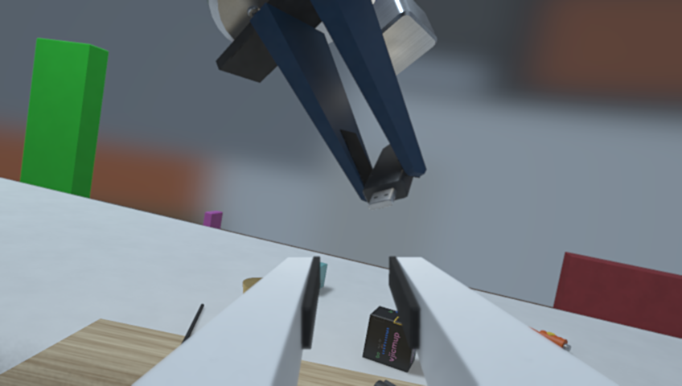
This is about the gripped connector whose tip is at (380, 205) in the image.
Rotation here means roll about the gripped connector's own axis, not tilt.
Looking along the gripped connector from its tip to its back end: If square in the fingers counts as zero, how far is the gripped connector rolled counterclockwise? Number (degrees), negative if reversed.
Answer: -17

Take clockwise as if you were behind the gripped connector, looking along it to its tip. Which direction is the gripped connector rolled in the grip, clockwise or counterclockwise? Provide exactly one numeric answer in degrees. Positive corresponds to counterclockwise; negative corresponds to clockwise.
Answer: 17

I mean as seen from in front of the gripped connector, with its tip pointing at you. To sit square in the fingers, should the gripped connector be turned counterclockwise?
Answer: Yes

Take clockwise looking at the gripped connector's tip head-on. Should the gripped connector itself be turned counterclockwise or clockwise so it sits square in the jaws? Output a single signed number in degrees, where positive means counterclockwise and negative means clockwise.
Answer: 17
